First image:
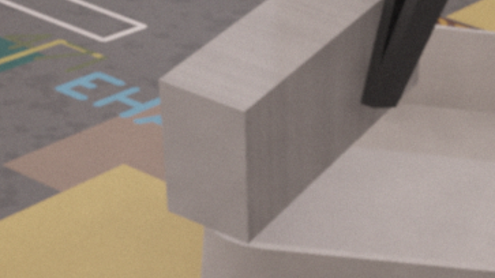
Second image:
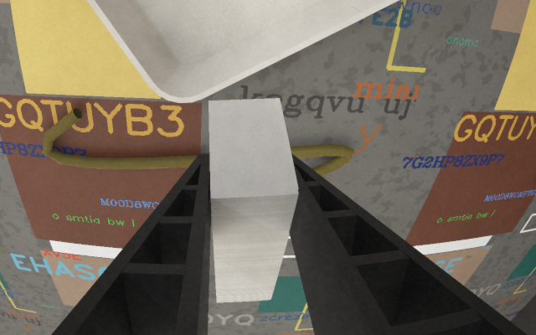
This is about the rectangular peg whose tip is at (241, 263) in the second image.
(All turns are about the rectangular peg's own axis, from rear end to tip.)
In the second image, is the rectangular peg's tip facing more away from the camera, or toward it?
Away
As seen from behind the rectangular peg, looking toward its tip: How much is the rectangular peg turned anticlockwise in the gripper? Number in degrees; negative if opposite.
1
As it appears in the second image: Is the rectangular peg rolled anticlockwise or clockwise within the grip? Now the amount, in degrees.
Anticlockwise, 1 degree
